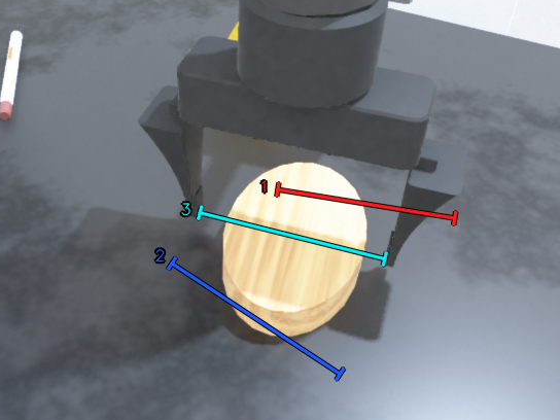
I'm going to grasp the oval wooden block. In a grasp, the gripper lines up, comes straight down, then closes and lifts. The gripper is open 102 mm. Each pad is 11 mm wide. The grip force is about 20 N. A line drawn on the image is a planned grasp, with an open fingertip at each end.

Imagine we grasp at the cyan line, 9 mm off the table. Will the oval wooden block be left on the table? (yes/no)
no
